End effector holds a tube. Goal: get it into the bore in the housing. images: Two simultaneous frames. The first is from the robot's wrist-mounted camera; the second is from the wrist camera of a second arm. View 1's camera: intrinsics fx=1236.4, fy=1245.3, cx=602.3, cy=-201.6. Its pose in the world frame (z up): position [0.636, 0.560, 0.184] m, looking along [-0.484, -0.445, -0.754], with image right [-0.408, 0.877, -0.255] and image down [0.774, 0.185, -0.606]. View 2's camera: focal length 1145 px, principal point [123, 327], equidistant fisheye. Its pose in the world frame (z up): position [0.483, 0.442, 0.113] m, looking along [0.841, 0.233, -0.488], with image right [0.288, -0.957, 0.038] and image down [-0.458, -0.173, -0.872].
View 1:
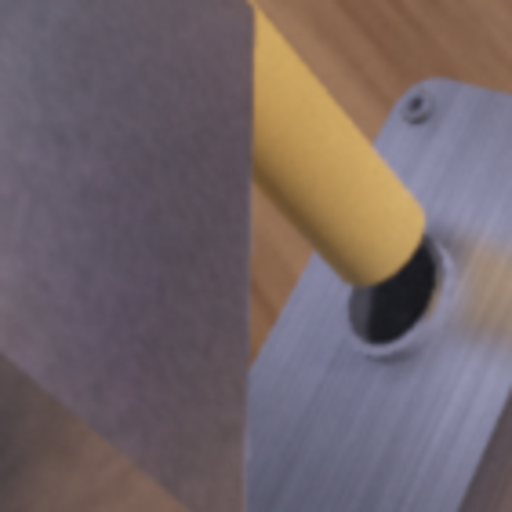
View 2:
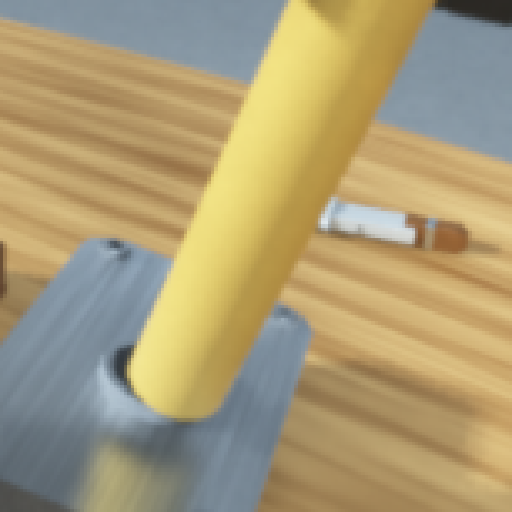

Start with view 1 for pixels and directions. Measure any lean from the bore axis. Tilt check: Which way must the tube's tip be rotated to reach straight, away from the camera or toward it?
The tip must be rotated 7° away from the camera.
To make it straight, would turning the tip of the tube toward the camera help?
No
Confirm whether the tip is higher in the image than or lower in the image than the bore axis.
Higher
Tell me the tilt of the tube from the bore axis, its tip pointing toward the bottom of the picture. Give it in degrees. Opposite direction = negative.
10
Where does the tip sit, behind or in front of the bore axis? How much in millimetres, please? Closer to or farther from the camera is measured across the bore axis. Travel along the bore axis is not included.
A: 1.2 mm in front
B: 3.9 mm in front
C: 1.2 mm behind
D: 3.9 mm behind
D
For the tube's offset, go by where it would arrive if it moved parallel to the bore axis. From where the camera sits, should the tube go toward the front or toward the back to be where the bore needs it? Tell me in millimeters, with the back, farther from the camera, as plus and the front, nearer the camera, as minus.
-3.9 mm
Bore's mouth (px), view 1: [391, 291]
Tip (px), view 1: [380, 241]
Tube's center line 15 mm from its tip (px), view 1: [319, 170]
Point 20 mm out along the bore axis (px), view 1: [300, 228]
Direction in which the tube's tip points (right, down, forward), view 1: [0.44, 0.77, 0.47]
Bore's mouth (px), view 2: [158, 372]
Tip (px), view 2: [176, 380]
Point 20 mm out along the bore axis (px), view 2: [200, 254]
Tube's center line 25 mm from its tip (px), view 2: [241, 249]
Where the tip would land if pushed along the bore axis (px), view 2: [170, 398]
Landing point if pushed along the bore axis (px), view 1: [393, 250]
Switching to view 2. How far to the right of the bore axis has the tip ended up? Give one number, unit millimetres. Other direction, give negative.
2.8
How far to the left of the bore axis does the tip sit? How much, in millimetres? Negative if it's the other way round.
-2.8
